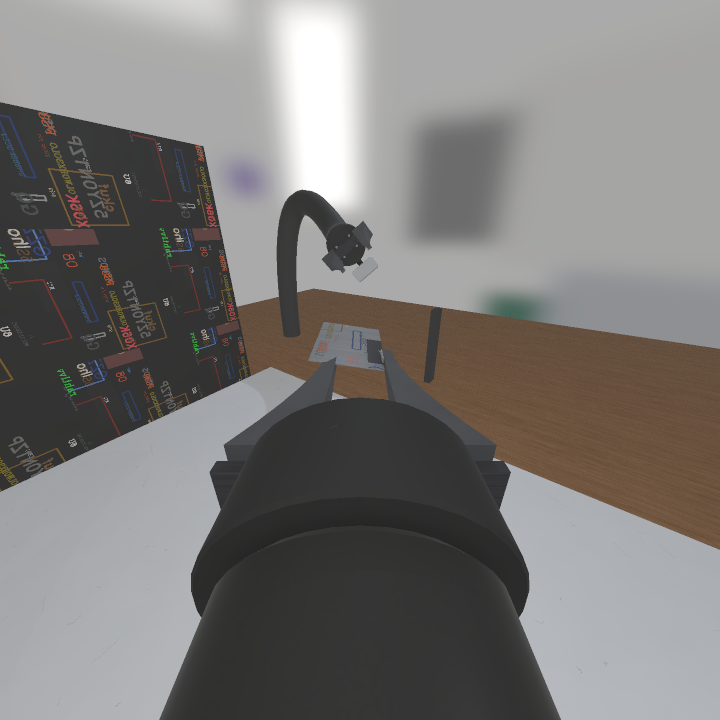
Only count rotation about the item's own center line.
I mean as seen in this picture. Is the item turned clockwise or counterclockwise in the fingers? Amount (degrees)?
Clockwise, 8.7°

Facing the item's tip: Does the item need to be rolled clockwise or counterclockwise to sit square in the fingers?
Clockwise
